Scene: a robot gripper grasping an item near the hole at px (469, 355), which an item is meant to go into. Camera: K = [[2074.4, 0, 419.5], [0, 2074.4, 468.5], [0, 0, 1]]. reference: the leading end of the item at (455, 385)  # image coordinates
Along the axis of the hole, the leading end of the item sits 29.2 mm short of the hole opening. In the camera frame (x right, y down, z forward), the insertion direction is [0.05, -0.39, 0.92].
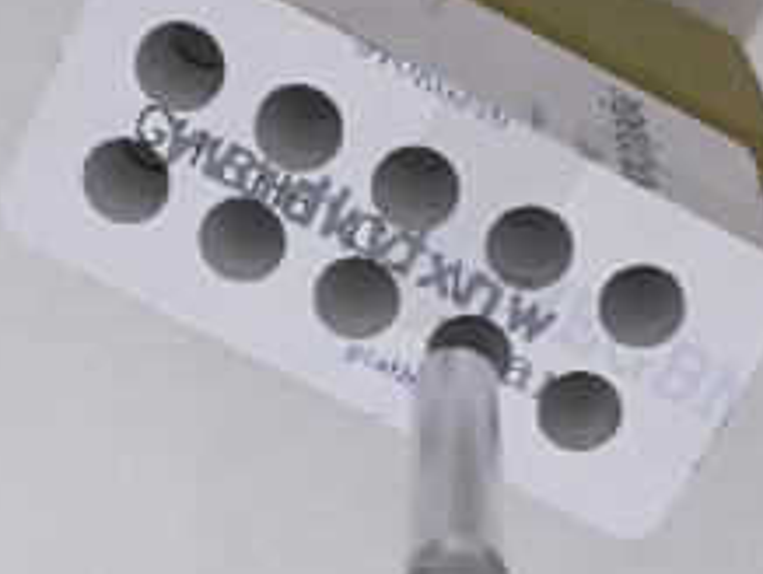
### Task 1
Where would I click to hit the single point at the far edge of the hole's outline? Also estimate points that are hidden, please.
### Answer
(465, 396)

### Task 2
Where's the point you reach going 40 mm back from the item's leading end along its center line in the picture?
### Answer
(455, 543)

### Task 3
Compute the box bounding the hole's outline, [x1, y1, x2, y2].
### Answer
[425, 314, 512, 396]

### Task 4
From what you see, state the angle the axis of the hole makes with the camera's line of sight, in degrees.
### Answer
20°

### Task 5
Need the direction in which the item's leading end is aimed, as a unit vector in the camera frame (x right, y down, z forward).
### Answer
[0.01, -0.40, 0.92]

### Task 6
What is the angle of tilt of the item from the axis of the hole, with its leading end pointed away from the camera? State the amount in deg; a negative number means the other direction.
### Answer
0

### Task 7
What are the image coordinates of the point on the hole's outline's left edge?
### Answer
(425, 351)

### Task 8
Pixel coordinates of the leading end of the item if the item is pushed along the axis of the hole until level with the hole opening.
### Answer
(463, 300)

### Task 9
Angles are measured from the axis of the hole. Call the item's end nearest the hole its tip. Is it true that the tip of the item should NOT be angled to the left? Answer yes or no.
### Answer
yes

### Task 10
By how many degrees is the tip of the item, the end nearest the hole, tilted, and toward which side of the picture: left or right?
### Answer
2° to the left

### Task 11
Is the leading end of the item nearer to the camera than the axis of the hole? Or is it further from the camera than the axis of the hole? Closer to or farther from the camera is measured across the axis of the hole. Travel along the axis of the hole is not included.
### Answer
Nearer

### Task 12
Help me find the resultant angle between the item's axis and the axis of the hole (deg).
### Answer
2°
